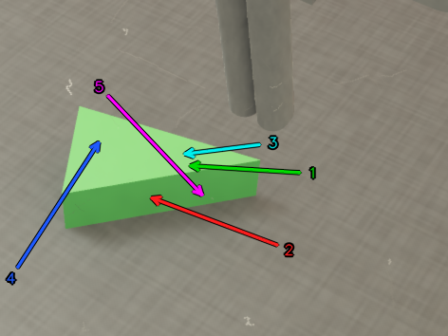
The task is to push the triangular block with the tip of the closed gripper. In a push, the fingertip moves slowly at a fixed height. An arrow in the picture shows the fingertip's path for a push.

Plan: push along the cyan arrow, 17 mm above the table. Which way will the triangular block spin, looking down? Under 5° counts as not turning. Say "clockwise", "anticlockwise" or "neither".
clockwise
